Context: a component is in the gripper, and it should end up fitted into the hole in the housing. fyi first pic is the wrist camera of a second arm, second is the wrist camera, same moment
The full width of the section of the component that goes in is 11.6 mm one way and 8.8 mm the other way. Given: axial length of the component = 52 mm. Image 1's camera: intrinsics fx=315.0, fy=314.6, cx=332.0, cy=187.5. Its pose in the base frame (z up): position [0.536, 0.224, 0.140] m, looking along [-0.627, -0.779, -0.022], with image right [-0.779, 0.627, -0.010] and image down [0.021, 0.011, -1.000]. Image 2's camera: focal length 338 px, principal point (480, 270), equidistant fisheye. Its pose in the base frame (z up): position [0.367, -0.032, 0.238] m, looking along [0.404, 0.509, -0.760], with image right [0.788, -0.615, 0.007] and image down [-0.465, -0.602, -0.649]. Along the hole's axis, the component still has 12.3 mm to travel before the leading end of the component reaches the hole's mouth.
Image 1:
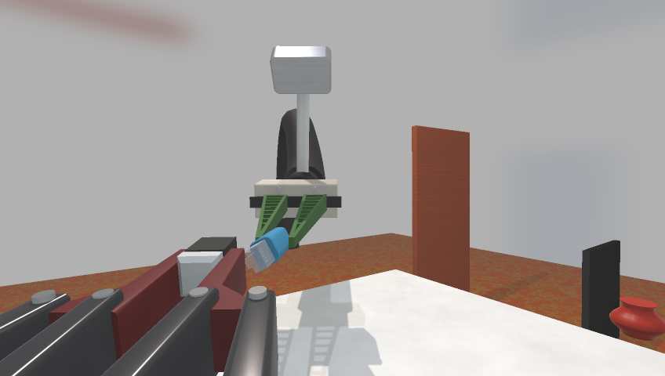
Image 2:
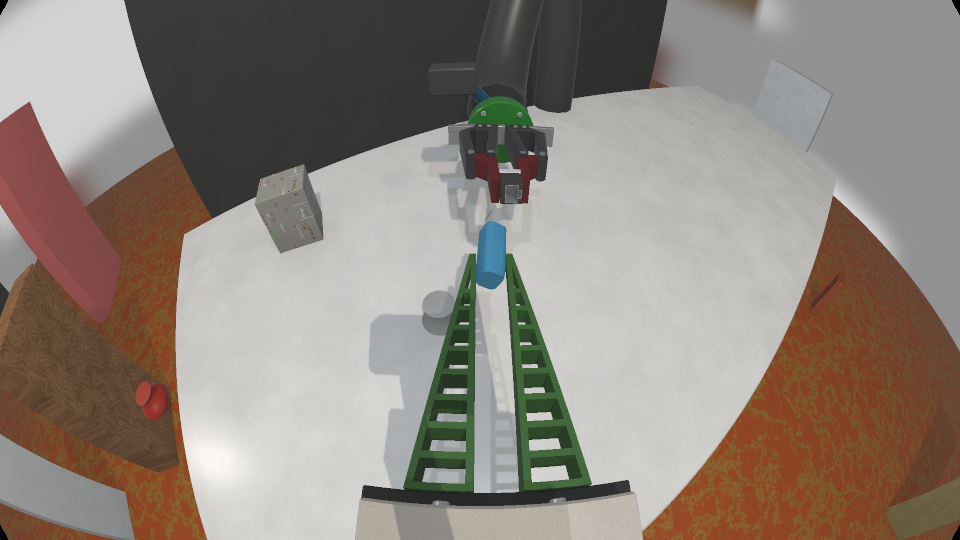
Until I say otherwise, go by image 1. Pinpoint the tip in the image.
(256, 259)
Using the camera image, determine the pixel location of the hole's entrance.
(220, 253)
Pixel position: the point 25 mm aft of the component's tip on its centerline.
(269, 248)
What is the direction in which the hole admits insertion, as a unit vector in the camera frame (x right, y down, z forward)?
[0.02, 0.15, -0.99]
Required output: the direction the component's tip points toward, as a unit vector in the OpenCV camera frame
[-0.05, 0.03, -1.00]
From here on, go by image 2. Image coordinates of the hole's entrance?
(511, 194)
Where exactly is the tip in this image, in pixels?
(493, 214)
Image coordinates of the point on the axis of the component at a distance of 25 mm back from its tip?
(492, 242)
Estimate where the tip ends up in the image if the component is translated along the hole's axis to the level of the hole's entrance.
(492, 204)
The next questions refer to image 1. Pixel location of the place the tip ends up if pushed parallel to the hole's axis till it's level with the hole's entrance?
(249, 270)
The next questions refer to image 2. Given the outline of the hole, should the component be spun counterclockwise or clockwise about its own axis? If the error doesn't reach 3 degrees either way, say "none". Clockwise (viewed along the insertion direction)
Counterclockwise
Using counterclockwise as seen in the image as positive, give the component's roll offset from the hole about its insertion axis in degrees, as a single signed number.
-27
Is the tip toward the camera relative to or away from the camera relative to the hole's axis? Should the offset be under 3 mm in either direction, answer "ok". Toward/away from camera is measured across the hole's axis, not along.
Away
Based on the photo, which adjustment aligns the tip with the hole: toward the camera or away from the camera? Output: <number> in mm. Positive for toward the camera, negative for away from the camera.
6
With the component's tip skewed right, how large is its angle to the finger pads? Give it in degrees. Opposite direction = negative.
4
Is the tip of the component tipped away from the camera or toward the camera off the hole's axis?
Toward
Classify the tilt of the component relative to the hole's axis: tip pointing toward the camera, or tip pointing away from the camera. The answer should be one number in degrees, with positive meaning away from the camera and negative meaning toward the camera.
-6
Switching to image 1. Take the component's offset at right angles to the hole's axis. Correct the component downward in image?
No
